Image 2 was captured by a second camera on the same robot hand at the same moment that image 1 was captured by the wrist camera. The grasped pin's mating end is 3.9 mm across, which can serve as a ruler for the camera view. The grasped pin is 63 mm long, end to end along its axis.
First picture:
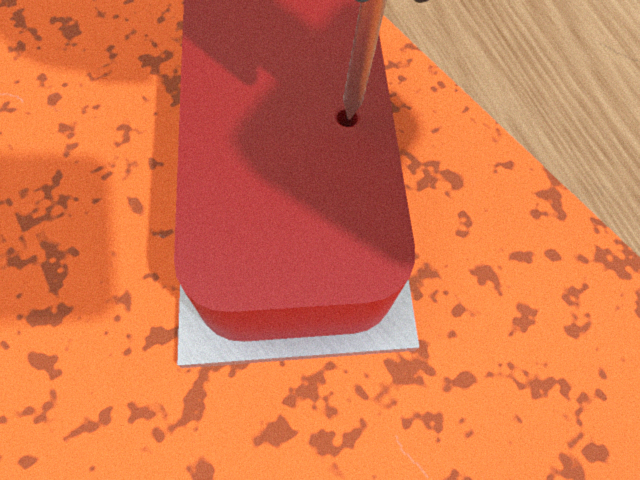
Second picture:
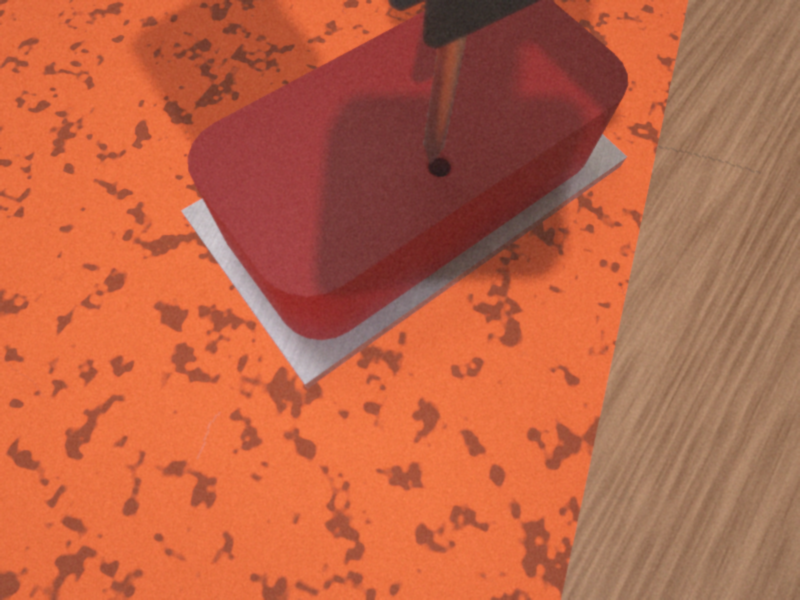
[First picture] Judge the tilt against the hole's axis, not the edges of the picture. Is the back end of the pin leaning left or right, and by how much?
Right, 1.9°
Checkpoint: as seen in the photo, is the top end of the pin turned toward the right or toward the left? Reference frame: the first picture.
right
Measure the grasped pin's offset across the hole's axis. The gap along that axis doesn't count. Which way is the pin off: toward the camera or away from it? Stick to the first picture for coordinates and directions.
Toward the camera, 2.4 mm.
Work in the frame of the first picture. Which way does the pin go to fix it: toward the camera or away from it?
Away from the camera, 2.4 mm.
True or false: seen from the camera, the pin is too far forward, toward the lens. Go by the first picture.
True
